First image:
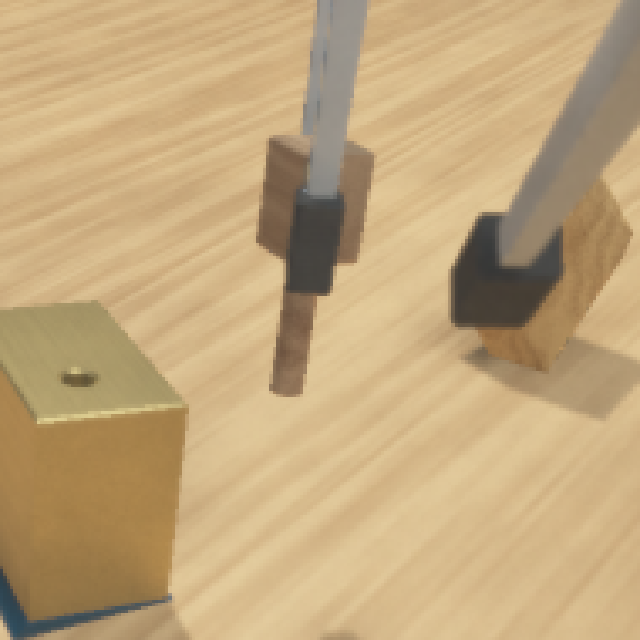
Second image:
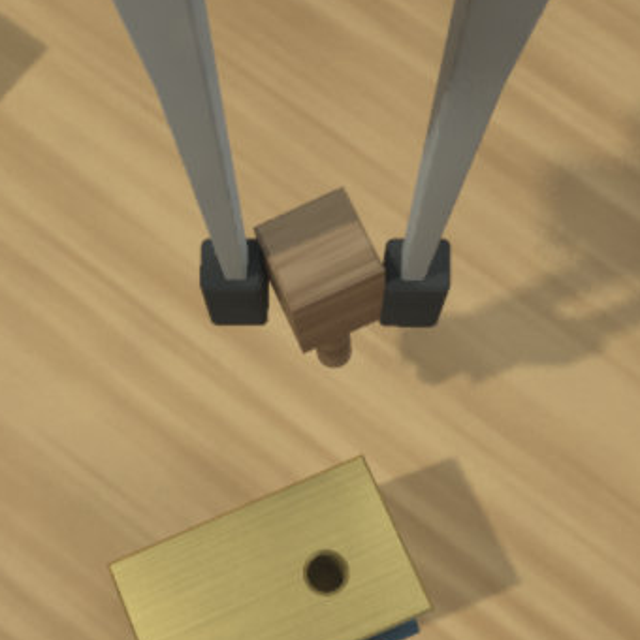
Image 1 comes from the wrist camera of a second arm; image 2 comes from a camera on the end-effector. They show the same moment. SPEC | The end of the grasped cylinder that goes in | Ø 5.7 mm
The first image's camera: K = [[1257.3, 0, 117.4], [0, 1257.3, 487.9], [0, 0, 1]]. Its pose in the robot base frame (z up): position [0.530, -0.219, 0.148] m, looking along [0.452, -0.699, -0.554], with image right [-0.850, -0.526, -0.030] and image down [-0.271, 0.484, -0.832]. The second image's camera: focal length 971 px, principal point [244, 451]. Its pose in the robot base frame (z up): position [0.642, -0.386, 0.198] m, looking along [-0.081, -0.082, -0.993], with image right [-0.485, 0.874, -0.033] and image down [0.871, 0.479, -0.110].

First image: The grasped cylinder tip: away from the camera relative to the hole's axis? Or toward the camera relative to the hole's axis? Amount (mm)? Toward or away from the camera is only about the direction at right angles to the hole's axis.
0.2 mm toward
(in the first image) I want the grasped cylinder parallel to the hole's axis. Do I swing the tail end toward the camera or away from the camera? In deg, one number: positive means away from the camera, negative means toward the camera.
-4
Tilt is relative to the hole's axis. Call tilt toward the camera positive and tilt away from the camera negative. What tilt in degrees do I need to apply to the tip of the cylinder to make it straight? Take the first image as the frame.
-4°
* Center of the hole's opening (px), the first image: [78, 377]
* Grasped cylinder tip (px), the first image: [286, 391]
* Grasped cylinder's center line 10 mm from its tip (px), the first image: [293, 337]
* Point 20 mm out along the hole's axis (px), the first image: [84, 270]
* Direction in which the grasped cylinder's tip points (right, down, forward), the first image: [-0.07, 0.88, 0.47]
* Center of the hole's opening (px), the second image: [326, 572]
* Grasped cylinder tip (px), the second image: [334, 352]
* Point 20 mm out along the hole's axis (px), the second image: [327, 561]
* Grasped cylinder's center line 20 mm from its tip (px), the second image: [327, 310]
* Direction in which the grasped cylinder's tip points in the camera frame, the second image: [0.14, 0.20, 0.97]
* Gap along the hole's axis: 1.5 mm
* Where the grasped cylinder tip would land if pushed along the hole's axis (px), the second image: [334, 354]
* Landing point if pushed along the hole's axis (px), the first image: [284, 399]
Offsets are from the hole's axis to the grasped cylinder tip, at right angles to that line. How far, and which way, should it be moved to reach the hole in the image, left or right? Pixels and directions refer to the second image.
1.9 mm left
